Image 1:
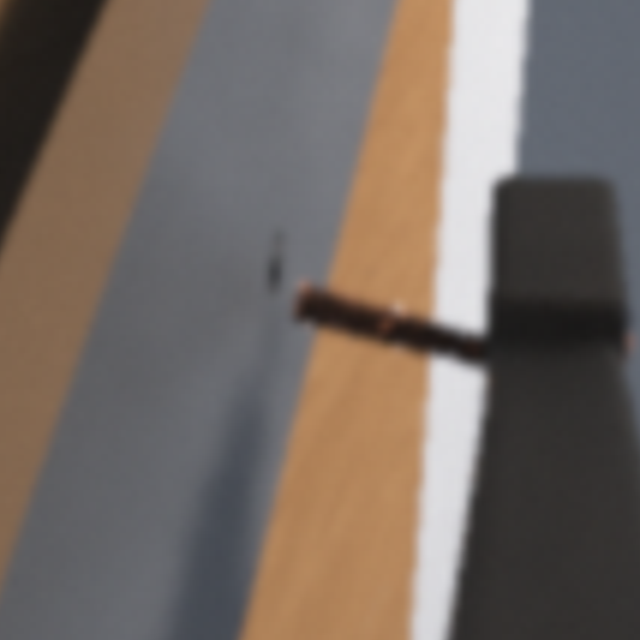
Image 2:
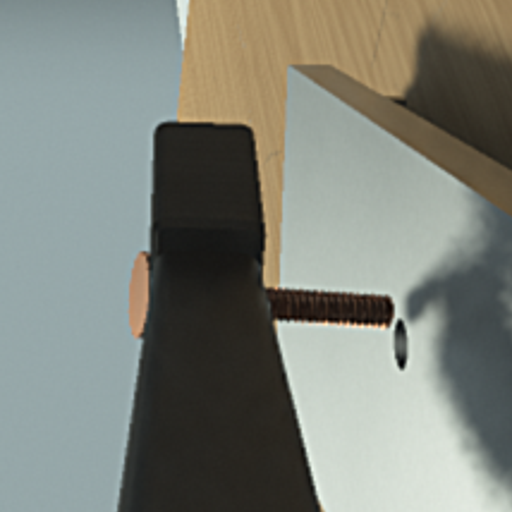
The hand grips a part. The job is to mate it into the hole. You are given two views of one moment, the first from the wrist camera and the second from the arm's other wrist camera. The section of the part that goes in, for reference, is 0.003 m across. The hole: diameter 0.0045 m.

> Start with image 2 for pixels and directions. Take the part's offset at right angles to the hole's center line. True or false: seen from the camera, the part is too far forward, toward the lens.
True
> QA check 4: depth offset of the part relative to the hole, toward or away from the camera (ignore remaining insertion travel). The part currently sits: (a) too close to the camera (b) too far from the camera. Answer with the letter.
a
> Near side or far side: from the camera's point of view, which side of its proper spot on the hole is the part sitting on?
Near side
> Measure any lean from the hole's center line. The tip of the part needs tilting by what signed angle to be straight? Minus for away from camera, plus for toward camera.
+8°
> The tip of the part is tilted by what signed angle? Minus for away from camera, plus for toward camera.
-8°
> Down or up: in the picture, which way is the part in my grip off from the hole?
up
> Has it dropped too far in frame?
No
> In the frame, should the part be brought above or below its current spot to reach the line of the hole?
Below
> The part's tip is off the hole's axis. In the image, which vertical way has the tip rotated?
Down
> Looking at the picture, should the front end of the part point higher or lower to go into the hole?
higher
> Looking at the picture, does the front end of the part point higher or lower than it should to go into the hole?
lower
